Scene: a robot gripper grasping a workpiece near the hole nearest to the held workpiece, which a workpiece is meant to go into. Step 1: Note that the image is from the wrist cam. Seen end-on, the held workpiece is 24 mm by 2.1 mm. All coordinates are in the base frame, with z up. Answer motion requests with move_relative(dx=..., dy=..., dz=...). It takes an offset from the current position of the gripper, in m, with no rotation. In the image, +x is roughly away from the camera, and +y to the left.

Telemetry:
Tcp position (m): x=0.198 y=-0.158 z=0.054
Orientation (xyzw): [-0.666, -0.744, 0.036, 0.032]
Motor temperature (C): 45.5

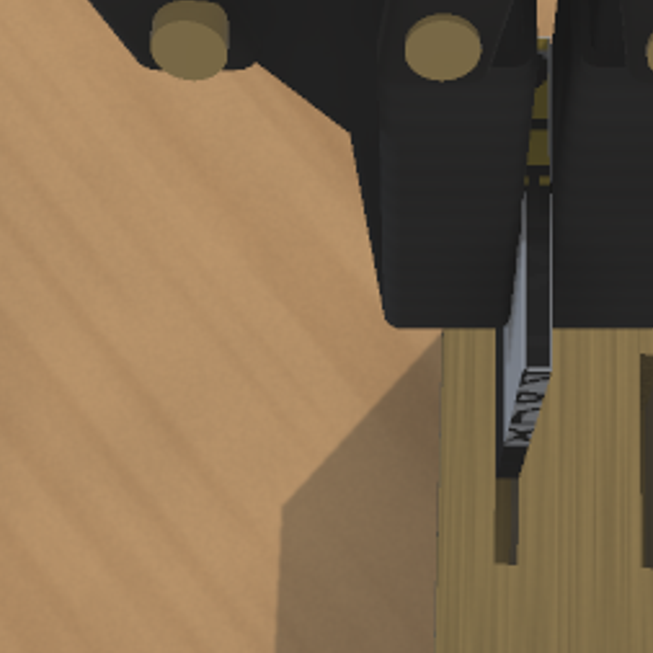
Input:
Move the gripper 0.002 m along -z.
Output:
move_relative(dx=0.000, dy=0.000, dz=-0.002)

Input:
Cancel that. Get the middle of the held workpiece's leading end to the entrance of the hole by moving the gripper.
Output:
move_relative(dx=-0.001, dy=-0.001, dz=-0.021)
